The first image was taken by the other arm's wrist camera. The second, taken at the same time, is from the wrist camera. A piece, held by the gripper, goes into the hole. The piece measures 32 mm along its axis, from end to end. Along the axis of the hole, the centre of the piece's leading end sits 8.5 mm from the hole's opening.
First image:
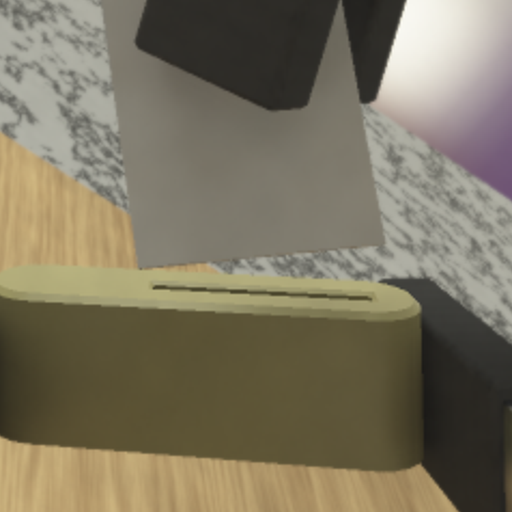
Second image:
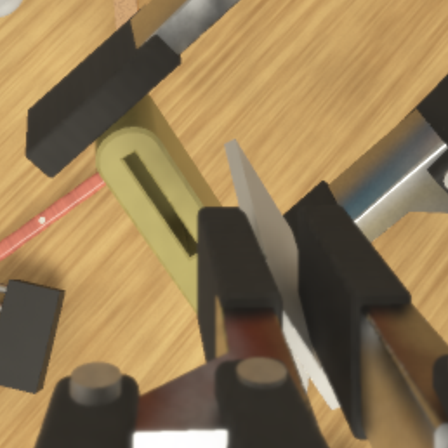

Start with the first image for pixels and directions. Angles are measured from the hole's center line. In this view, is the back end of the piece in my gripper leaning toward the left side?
Yes
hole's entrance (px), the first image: (260, 290)
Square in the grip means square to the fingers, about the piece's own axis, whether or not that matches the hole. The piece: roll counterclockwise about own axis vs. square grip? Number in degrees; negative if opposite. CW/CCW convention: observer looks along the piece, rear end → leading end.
+28.5
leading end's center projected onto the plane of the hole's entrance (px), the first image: (260, 345)
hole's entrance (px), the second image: (163, 206)
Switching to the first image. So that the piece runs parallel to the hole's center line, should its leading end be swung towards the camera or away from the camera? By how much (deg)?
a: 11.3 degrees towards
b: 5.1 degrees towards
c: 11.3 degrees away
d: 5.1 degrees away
d
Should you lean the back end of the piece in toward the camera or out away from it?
toward
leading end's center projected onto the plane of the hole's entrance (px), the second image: (248, 159)
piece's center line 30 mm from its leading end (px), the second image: (302, 347)
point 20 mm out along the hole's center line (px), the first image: (258, 110)
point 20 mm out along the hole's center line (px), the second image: (177, 284)
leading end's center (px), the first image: (259, 256)
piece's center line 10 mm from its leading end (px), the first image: (243, 151)
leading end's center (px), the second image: (258, 187)
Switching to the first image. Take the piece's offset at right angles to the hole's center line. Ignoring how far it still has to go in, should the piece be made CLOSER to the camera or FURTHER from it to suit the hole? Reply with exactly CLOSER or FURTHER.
FURTHER
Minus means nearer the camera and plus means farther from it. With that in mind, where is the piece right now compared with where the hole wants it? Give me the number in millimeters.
-17 mm
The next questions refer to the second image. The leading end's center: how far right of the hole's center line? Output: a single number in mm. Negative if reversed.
+17
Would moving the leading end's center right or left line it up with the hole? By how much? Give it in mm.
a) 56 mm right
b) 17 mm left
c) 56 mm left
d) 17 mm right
b
